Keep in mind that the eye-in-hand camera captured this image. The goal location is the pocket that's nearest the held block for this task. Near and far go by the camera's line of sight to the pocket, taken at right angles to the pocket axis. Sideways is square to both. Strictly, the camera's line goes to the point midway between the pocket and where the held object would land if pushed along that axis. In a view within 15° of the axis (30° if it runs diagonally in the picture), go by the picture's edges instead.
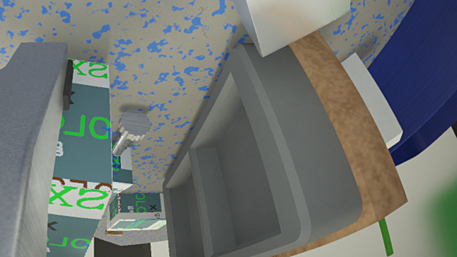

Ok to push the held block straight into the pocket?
No. Swing the held block's rear end 6° toward the bottom of the picture and 7° away from the viewer, pivoting on its leading end. Twist it 15° clockwise, as seen from its rear end. Move the held block 7 mm toward the bottom of the picture and 9 mm away from the viewer. Then guide it straight in.

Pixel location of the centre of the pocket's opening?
(222,178)

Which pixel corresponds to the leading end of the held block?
(95,168)

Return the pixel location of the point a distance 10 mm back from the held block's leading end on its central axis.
(65,164)

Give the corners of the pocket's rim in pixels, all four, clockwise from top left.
(230,79), (276,228), (209,254), (191,149)

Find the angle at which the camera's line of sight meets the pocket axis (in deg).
65°

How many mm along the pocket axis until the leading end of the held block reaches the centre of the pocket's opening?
49 mm

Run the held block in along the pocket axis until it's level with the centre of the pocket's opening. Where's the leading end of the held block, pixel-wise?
(231,159)
